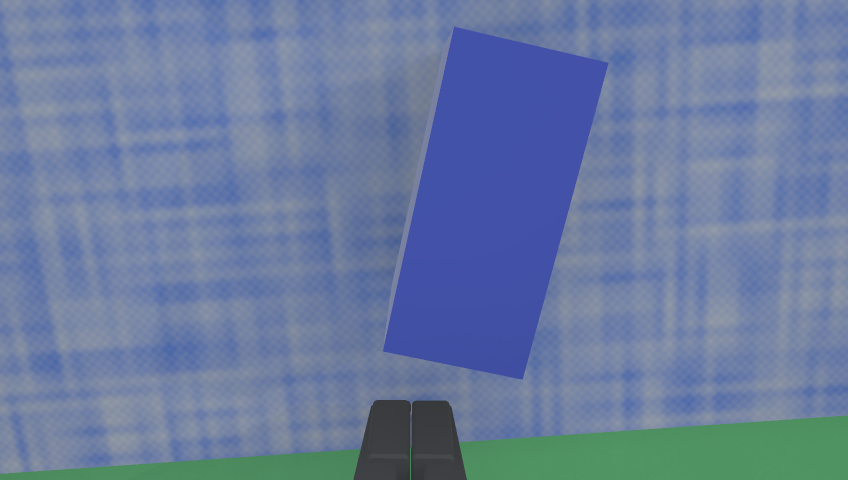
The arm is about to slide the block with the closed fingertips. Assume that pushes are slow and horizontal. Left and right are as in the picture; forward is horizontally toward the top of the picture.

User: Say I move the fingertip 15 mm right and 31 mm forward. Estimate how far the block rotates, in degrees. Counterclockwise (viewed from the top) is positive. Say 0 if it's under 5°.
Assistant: 14

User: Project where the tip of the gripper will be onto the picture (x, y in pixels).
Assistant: (489, 287)

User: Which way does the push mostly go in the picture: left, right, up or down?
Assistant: up

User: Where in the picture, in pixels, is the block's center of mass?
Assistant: (478, 196)

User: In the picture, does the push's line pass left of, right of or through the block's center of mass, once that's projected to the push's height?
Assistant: Right of it
